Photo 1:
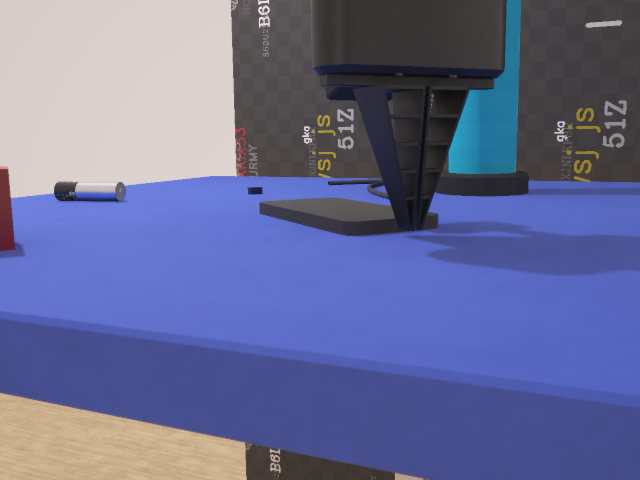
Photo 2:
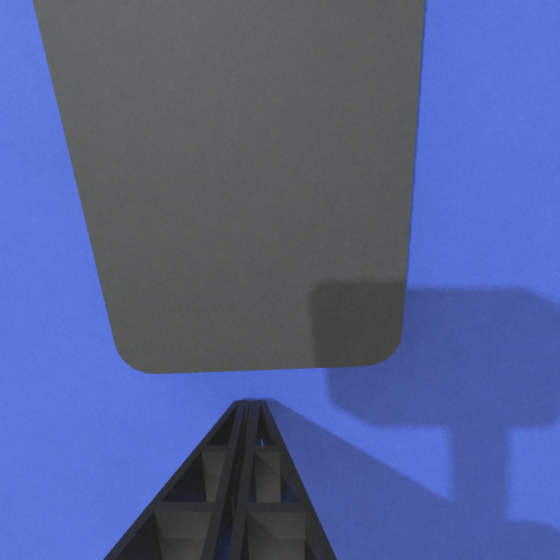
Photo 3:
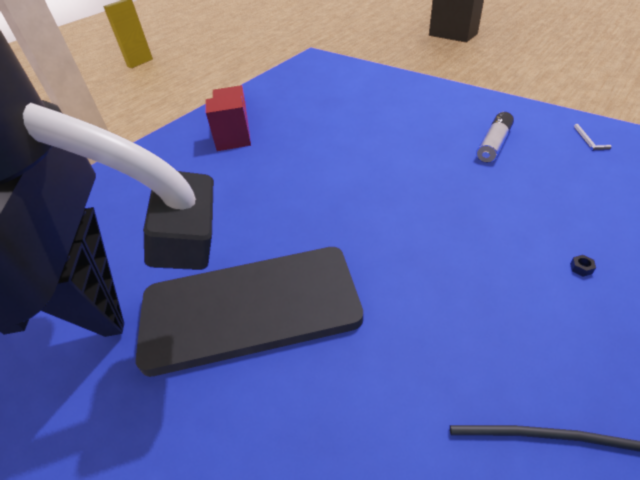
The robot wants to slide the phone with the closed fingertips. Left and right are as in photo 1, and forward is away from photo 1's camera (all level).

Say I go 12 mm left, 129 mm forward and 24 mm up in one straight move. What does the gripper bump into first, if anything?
The phone
